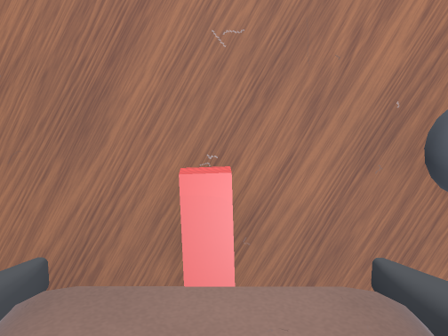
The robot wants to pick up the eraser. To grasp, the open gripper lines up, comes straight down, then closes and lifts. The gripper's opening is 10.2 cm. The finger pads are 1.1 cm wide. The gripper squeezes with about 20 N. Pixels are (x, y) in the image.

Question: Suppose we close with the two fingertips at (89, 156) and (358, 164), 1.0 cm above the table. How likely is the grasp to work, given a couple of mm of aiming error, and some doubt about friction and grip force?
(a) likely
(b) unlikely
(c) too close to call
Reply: b
